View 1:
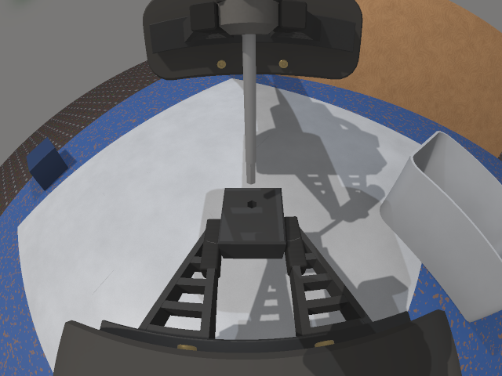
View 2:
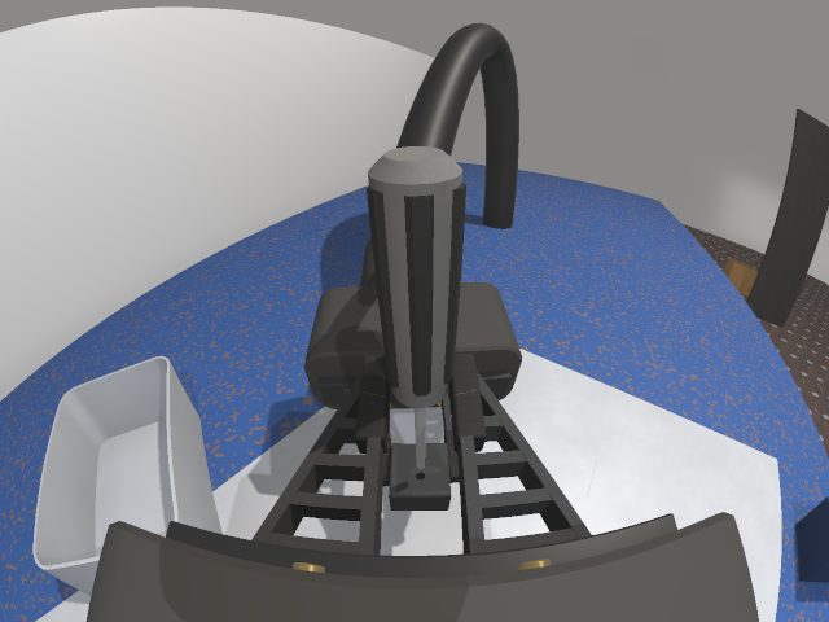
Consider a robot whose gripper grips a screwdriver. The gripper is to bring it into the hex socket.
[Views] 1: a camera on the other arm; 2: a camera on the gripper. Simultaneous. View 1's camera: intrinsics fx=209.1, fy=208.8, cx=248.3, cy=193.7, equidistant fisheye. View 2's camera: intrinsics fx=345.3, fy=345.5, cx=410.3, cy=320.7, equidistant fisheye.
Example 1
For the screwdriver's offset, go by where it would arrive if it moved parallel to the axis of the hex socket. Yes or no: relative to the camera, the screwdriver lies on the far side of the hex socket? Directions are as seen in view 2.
No
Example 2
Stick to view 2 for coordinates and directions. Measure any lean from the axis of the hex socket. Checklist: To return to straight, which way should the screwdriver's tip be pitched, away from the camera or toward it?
The tip should be pitched 8° toward the camera.
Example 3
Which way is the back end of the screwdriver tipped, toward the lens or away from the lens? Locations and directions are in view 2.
Toward the lens
